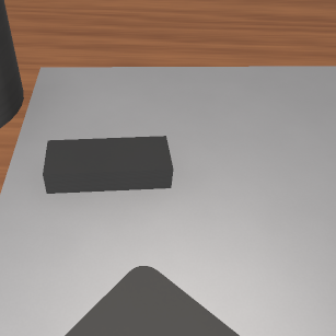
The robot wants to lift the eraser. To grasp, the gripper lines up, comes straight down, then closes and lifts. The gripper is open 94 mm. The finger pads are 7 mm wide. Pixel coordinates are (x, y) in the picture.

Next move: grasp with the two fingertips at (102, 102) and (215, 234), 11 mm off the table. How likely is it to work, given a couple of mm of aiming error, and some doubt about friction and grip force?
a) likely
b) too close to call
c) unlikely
b
